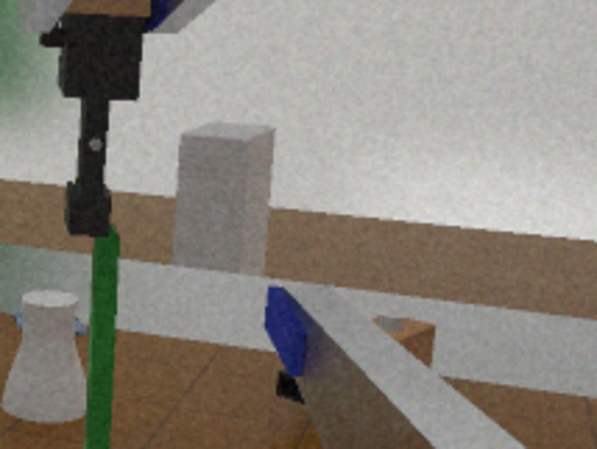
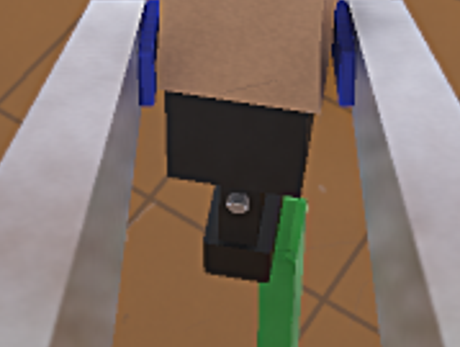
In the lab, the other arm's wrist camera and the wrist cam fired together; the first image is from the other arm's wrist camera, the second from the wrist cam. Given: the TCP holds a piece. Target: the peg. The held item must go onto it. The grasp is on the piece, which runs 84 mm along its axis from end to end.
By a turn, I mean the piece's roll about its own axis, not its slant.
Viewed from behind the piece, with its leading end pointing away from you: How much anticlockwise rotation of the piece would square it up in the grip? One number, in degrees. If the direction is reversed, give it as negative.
10
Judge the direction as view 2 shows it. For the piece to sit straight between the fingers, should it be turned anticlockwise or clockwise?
anticlockwise
